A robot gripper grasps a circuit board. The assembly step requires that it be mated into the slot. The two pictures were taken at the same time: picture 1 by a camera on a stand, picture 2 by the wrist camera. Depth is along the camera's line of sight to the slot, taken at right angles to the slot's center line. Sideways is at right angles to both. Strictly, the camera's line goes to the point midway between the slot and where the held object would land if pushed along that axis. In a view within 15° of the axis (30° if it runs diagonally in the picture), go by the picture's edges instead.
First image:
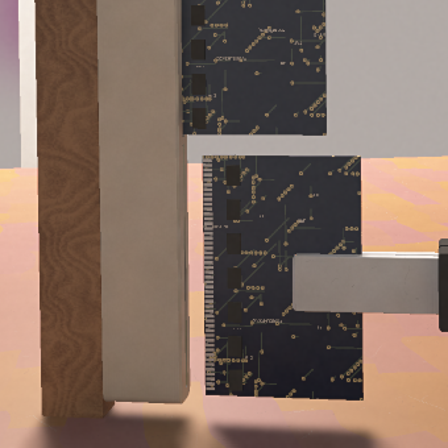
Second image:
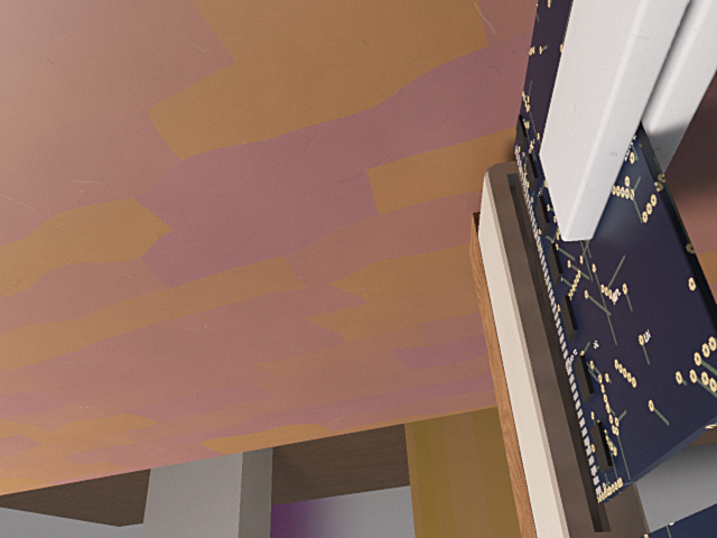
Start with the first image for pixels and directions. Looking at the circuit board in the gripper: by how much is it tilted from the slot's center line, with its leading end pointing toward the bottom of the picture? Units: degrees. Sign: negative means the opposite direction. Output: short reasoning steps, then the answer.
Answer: Leading end at (204, 275)
30 mm back along its center line: (276, 276)
If it were straight, that would be at (276, 276)
The difference has a component of 0.2 px toward the top of the picture
At about 2.5 px/mm, that's 0.2 / 2.5 = 0.1 mm
Its rear end leans asin(0.1 / 30) = 0° that way
Answer: 0

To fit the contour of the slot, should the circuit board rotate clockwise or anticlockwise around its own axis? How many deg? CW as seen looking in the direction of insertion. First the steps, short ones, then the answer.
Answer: Across its leading end, its midline runs from (202, 161) to (205, 388)
Matched to the slot, that would run from (202, 161) to (205, 387)
So it's rolled about 1° clockwise
Answer: anticlockwise, 1°

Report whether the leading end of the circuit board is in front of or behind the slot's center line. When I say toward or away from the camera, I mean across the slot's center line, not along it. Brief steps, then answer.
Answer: The first image: leading end at (204, 275), slot at (185, 265)
The second image: leading end at (551, 293), slot at (549, 320)
Let g be the gap along the axis, d the offset away from the first image's camera, and s the offset downward in the first image
s ≈ 3.6 mm
In the first image it looks 7.9 mm out along the axis: 0.98 g + 0.2 d = 7.9
In the second image it looks -1.7 mm across the axis (right is positive): -0.96 d - 0.3 s = -1.7
Solving: g = 7.9 mm, d = 0.6 mm
Answer: behind

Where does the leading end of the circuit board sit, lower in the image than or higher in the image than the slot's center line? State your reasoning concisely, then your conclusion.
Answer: Leading end at (204, 275), slot at (185, 265)
Gap along the axis ≈ 7.9 mm
Pushed straight in, it lands at (185, 274)
Its miss has a component of 8.8 px toward the bottom of the picture
Scale that way ≈ 2.46 px/mm
Offset = 8.8 / 2.46 = 3.6 mm
Answer: lower
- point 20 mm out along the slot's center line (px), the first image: (233, 266)
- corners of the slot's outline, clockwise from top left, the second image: (506, 176), (518, 175), (610, 526), (593, 528)
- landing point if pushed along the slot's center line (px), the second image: (546, 308)
